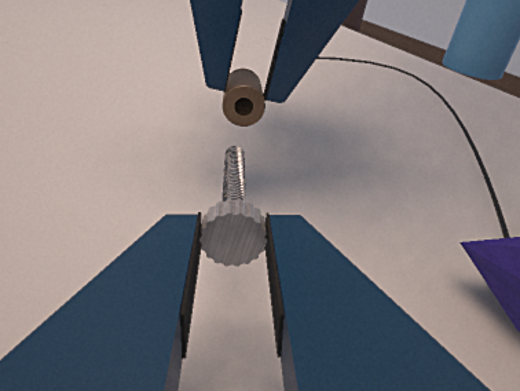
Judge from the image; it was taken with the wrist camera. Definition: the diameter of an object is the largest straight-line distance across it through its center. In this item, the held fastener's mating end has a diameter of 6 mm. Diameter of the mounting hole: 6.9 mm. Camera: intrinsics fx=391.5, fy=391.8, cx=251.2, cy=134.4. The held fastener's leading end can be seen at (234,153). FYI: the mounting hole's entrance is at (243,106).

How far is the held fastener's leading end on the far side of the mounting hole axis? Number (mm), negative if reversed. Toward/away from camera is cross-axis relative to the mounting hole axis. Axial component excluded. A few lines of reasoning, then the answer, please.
Leading end at (234,153), mounting hole at (243,106)
Gap along the axis ≈ 27.2 mm
Pushed straight in, it lands at (235,122)
Its miss has a component of 15.9 px away from the camera
Scale that way ≈ 2.59 px/mm
Offset = 15.9 / 2.59 = 6.1 mm
So: 6.1

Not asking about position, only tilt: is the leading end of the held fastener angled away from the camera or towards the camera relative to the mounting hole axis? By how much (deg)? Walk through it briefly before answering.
If it were straight, the held fastener would be seen about 25° from end-on
It's seen about 28° from end-on
Its back end leans 28 - 25 = 3° away from the camera, so its leading end points towards the camera
So: towards, 3°
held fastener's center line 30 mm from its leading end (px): (233,213)
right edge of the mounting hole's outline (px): (253,106)
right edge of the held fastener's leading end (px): (244,153)
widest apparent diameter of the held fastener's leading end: 19 px
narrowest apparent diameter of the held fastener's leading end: 17 px
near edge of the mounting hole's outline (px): (243,97)
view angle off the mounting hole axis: 18°
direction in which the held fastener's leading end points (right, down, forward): [-0.03, -0.42, 0.91]
